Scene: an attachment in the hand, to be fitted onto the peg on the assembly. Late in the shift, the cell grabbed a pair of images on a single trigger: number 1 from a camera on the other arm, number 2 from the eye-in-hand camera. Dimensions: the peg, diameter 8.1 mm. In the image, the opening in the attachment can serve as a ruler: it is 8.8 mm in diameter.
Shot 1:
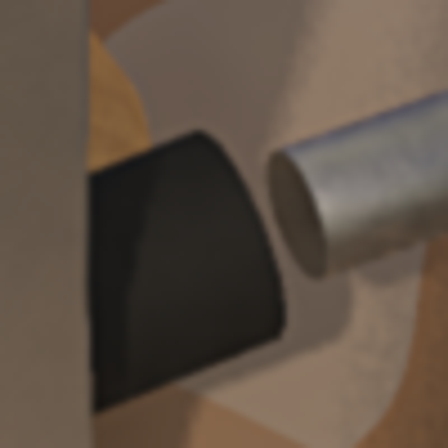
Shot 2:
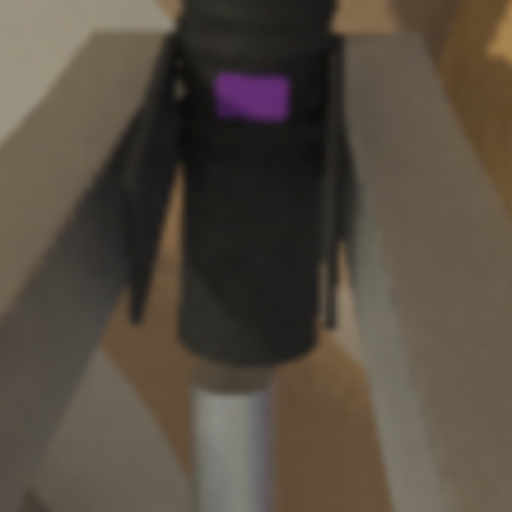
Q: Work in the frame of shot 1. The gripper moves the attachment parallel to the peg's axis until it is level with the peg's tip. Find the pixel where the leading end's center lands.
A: [287, 217]

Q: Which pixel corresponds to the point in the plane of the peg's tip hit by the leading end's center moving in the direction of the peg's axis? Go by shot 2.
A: [248, 371]

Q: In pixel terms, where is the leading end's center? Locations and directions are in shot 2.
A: [247, 340]

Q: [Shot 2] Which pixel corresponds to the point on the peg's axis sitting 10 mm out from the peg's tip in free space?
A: [231, 278]

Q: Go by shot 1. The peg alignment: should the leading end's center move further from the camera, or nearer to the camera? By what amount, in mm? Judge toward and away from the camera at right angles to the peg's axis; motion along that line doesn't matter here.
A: 2 mm nearer

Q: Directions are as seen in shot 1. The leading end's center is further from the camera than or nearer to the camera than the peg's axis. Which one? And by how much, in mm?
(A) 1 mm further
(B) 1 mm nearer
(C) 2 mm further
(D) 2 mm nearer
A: C

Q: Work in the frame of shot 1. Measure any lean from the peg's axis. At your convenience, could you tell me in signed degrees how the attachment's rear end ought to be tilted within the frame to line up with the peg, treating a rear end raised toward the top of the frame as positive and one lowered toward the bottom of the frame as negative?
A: +2°

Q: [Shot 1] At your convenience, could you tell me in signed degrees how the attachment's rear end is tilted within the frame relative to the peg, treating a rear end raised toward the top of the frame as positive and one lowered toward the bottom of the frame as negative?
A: -2°

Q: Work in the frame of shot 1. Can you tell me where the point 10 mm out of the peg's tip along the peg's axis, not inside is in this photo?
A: [145, 269]

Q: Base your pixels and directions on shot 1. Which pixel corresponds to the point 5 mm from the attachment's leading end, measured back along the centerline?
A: [164, 264]

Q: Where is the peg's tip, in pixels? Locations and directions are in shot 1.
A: [297, 215]

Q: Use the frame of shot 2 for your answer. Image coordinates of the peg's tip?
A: [232, 375]

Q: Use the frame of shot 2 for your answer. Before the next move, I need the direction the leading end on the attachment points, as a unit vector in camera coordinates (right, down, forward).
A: [-0.03, 0.97, 0.23]

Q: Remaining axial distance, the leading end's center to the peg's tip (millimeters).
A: 3 mm

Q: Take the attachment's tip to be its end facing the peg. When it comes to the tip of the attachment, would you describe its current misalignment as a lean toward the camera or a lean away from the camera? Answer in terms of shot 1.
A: Toward

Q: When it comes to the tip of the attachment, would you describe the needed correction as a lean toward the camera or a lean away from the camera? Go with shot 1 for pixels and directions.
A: Away

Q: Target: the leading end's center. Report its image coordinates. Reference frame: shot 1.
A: [240, 233]
